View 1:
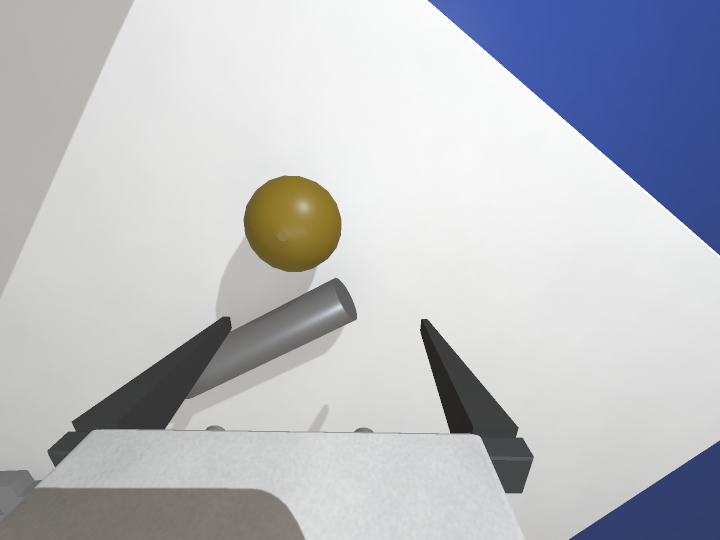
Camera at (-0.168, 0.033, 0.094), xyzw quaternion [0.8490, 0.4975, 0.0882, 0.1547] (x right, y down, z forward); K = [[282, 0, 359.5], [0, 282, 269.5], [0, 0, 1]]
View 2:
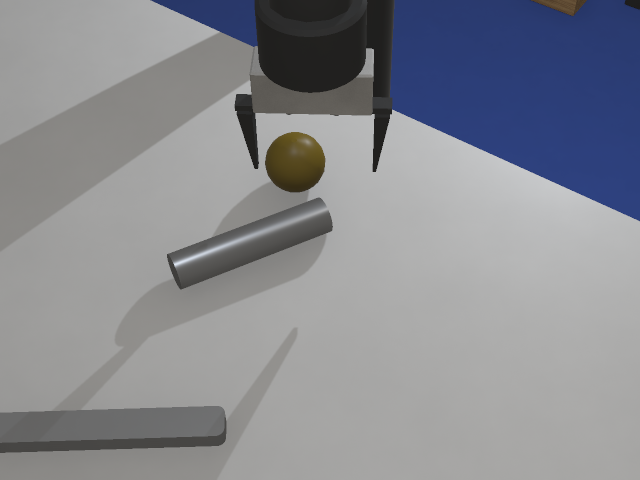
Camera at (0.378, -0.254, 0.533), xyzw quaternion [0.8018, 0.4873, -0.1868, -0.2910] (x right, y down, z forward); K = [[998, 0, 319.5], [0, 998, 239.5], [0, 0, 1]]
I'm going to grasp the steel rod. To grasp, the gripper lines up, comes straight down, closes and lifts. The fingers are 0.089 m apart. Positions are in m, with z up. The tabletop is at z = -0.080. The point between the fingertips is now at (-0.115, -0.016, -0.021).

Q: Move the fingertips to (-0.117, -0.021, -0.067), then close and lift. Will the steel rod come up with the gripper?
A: No.

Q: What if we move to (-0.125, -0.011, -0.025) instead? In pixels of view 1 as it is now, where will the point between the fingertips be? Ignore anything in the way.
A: (324, 298)

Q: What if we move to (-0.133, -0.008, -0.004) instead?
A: (313, 302)

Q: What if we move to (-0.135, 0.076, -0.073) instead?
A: (457, 178)

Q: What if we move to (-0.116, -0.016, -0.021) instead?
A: (324, 321)
